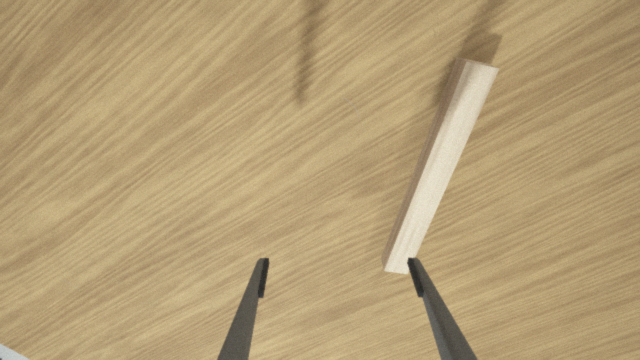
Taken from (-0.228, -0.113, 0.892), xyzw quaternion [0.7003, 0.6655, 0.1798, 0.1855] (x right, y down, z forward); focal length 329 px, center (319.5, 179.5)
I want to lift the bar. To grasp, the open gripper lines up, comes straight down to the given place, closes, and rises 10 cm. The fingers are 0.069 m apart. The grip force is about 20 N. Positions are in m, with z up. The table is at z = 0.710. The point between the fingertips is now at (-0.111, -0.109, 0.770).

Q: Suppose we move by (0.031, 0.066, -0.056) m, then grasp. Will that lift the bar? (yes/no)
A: yes

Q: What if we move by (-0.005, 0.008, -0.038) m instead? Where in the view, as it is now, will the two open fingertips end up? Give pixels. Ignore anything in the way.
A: (289, 207) and (405, 207)

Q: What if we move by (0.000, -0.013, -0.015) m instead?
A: (248, 241) and (376, 241)

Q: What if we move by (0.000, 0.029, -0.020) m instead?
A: (326, 232) and (452, 232)

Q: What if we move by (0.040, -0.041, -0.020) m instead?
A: (215, 288) and (327, 288)
